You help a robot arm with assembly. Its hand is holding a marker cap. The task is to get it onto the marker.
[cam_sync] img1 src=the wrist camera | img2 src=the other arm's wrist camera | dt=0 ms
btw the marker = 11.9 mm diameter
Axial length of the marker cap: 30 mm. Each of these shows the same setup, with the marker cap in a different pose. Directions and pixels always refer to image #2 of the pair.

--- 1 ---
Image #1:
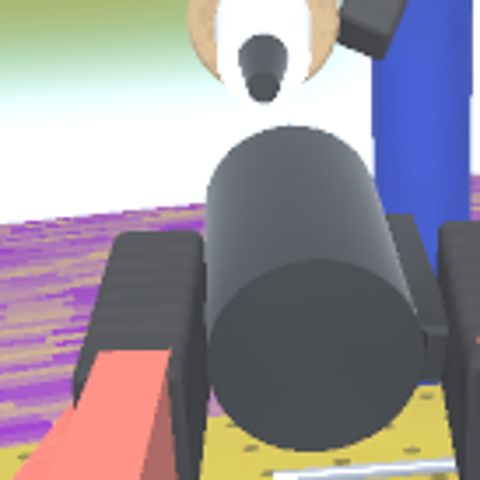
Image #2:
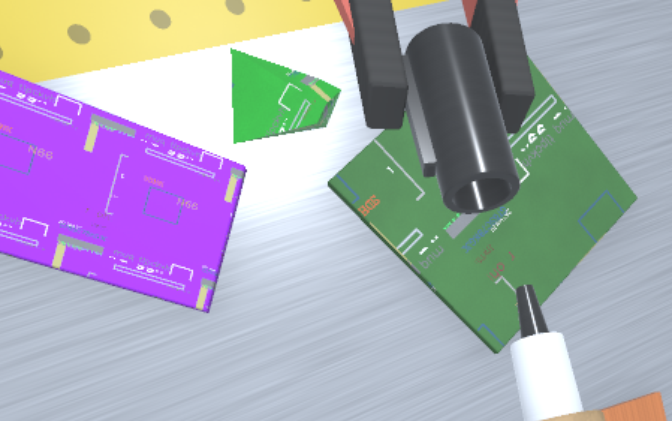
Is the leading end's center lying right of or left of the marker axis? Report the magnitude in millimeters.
left, 4 mm

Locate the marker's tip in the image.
(524, 288)

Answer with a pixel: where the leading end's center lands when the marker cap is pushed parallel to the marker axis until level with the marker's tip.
(506, 298)

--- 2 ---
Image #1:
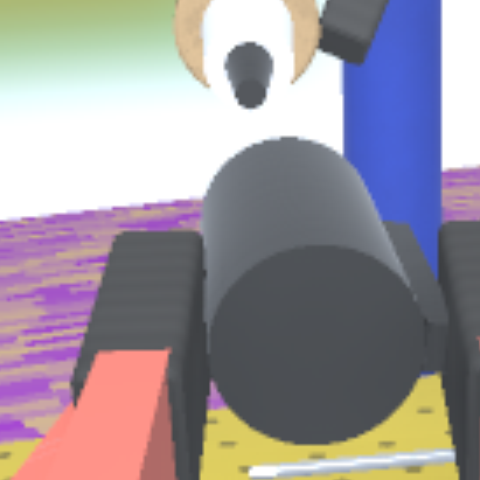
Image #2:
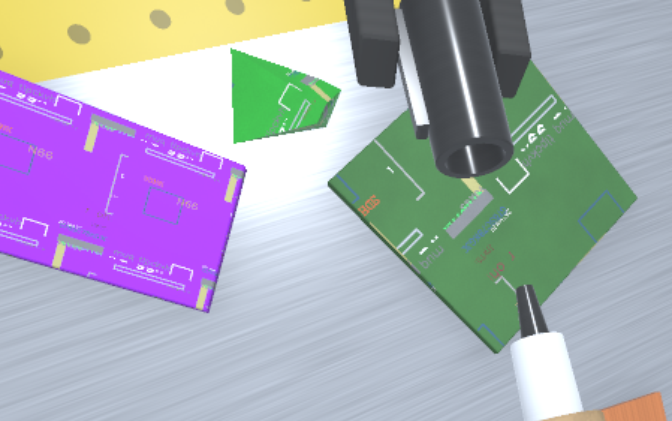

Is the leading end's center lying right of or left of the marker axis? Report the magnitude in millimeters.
left, 4 mm

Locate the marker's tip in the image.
(524, 288)

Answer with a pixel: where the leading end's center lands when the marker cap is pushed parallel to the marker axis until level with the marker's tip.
(506, 295)

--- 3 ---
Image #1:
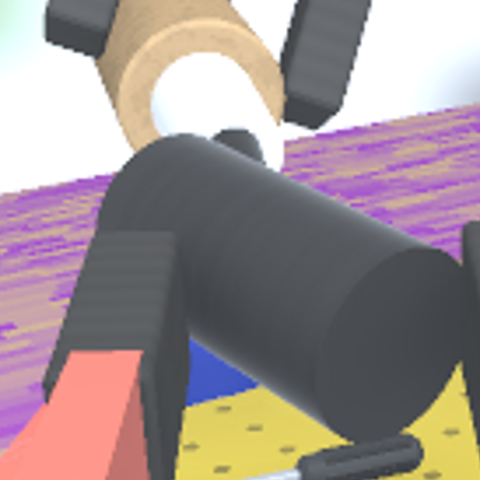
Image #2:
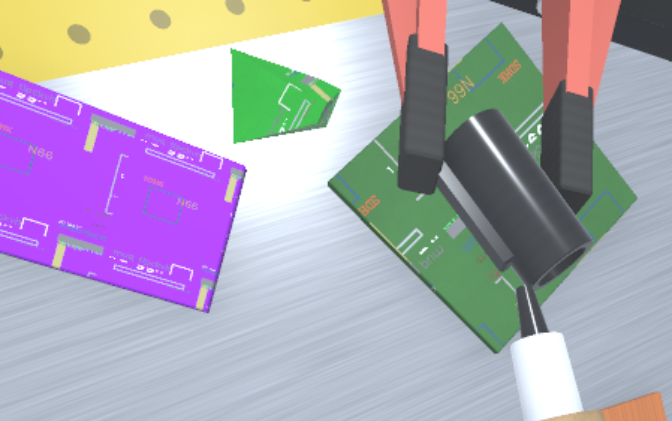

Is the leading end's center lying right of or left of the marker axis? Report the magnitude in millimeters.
right, 8 mm

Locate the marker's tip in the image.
(524, 288)

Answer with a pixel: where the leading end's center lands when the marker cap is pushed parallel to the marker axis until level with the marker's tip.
(565, 283)

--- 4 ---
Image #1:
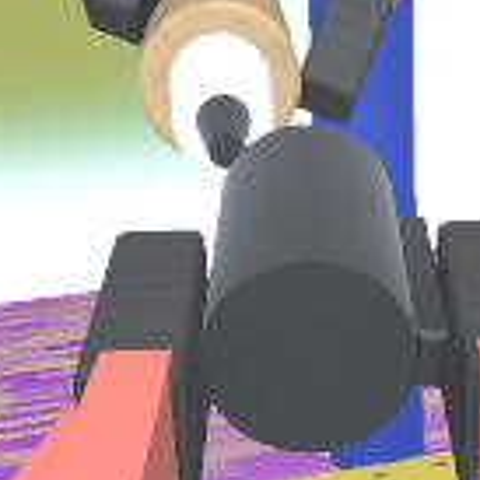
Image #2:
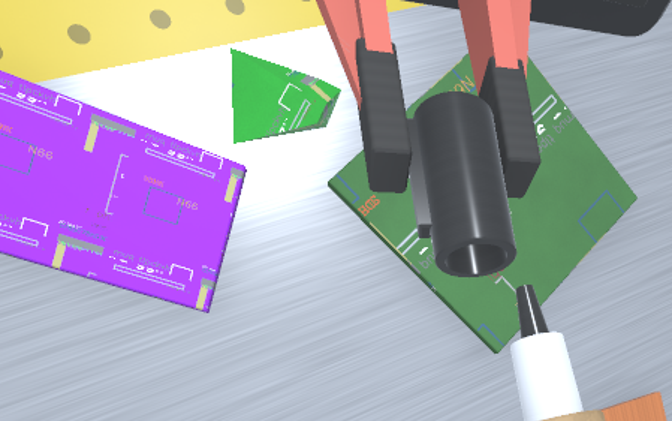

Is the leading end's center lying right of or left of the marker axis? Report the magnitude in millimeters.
left, 8 mm

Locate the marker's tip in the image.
(524, 288)

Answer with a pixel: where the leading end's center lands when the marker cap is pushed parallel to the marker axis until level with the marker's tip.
(485, 297)

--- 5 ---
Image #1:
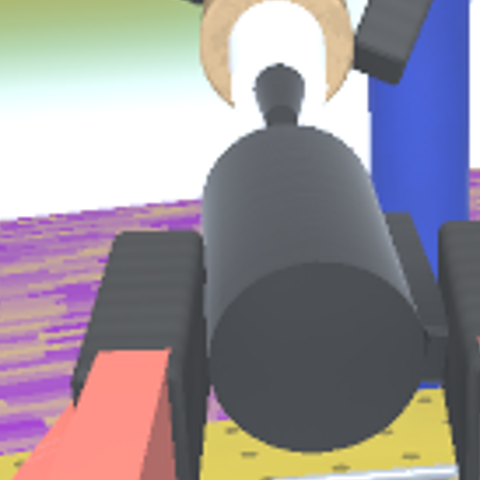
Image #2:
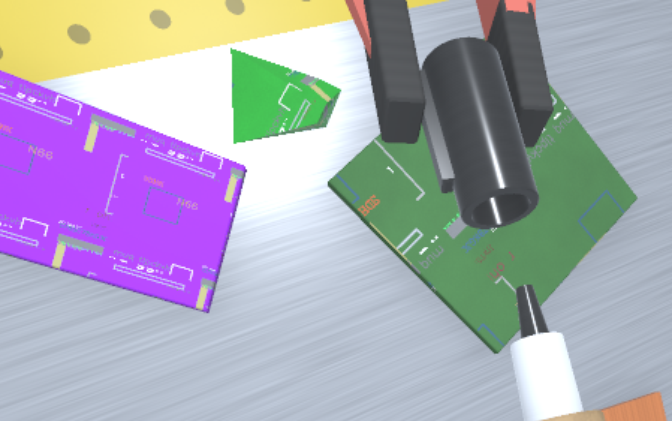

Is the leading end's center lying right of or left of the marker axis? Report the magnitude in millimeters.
left, 1 mm

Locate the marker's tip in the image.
(524, 288)

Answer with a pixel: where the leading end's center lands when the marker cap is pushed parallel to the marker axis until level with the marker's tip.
(520, 292)

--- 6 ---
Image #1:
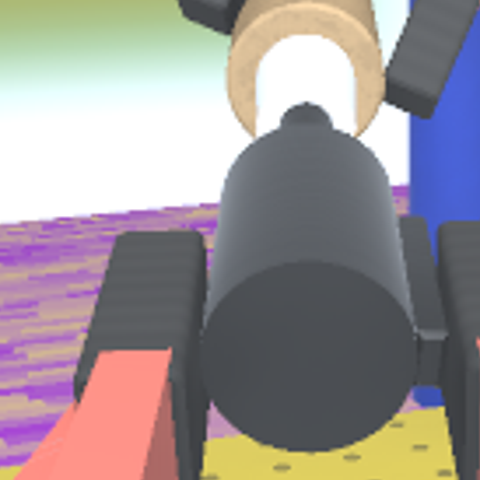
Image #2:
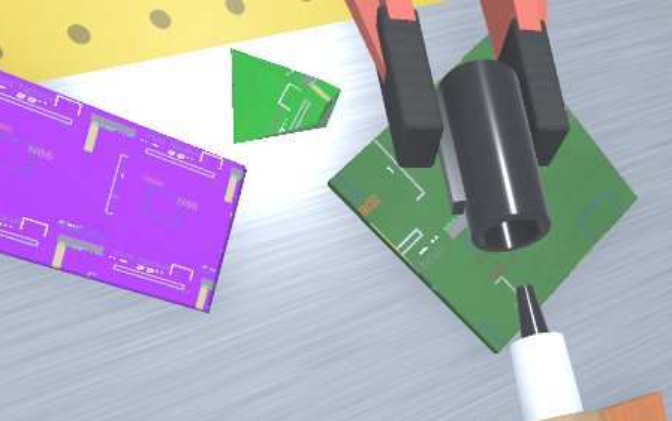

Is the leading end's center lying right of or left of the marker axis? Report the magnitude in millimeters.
0 mm

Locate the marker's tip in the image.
(524, 288)

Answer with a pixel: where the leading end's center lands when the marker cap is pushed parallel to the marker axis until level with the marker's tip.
(524, 288)
